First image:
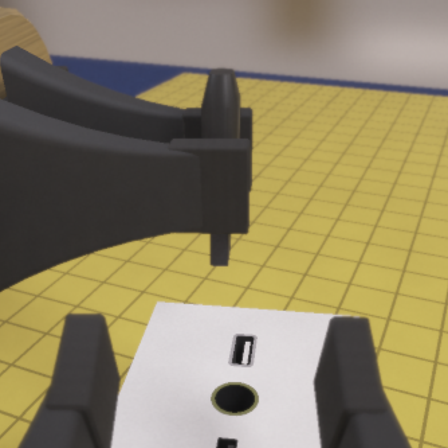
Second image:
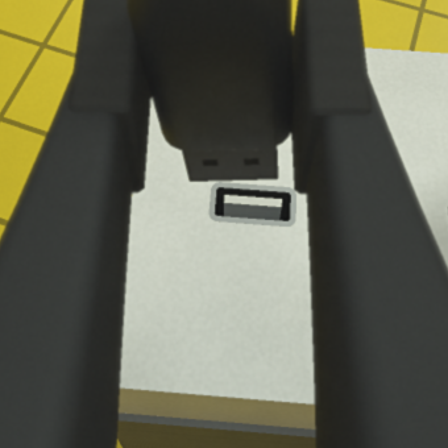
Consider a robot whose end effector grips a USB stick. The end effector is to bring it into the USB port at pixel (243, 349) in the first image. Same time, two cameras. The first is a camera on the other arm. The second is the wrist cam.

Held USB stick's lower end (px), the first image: [220, 256]
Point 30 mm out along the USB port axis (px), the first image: [244, 255]
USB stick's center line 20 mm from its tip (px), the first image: [221, 179]
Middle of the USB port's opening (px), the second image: [252, 204]
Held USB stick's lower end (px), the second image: [233, 166]
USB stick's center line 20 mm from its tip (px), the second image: [222, 88]
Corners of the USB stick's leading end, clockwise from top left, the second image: [190, 152], [277, 149], [278, 180], [188, 182]
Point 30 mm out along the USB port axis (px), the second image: [261, 115]
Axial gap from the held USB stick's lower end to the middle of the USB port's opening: 27.3 mm
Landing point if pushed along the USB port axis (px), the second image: [230, 240]
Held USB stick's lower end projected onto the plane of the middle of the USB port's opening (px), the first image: [221, 340]

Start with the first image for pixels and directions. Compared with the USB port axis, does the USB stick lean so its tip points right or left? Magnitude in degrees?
0.7 degrees left

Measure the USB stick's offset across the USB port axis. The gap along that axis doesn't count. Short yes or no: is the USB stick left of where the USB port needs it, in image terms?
Yes

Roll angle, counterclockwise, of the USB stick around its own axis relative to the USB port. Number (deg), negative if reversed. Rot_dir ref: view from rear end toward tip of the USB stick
3.9

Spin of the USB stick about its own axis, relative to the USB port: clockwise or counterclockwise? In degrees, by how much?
3.9 degrees counterclockwise

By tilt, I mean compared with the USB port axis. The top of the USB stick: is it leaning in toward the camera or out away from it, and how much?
Out away from the camera, 4.8 degrees

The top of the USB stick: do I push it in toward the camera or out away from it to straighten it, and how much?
In toward the camera, 4.8 degrees

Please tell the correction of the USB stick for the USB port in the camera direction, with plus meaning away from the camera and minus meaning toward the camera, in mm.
-4.1 mm

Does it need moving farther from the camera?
No.
